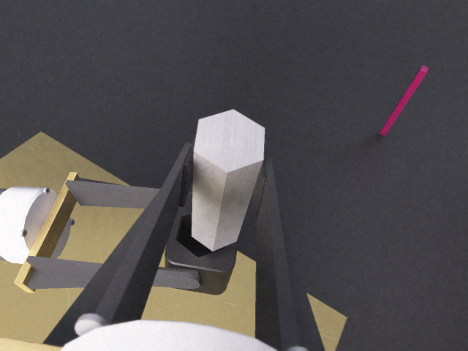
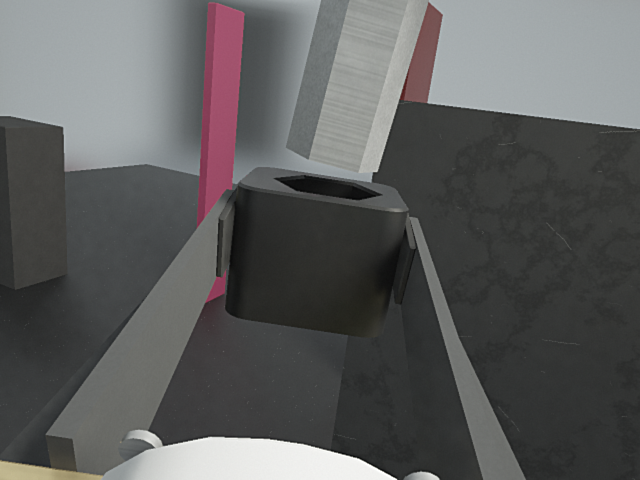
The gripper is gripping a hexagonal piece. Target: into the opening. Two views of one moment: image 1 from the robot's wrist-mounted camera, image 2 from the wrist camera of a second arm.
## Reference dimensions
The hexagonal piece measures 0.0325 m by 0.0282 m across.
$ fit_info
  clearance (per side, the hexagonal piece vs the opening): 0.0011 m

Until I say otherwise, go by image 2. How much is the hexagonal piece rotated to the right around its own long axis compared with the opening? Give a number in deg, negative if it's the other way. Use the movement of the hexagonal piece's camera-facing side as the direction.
3

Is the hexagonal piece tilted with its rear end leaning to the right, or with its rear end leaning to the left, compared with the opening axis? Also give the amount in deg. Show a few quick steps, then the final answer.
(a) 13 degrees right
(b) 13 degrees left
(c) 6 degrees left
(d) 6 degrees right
Tip at (331, 159)
50 mm back along its center line: (373, 4)
If it were straight, that would be at (356, 1)
The difference has a component of 17.9 px to the right
At about 3.19 px/mm, that's 17.9 / 3.19 = 5.6 mm
Its rear end leans asin(5.6 / 50) = 6° that way, so its tip points to the left
So: d

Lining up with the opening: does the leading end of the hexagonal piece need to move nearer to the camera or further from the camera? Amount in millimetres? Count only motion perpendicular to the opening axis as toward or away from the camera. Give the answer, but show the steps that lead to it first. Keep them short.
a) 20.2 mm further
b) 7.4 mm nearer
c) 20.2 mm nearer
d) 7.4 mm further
Image 2: tip at (331, 159), opening at (328, 186)
Image 1: tip at (215, 226), opening at (203, 230)
Let g be the gap along the axis, d the offset away from image 2's camera, and s the offset to the right in image 2
s ≈ -0.2 mm
In image 2 it looks 9.2 mm out along the axis: 0.98 g + 0.17 d = 9.2
In image 1 it looks 7.4 mm across the axis (right is positive): 1.0 d - 0.04 s = 7.4
Solving: g = 8.1 mm, d = 7.4 mm
So: b
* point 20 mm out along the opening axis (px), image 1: (205, 215)
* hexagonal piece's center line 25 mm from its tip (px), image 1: (218, 209)
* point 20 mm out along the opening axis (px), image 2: (337, 125)
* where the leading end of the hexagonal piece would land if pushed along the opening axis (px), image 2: (328, 182)
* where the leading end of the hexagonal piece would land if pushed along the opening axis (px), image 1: (214, 232)

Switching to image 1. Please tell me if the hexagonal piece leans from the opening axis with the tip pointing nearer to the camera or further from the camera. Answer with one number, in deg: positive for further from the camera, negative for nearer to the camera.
6
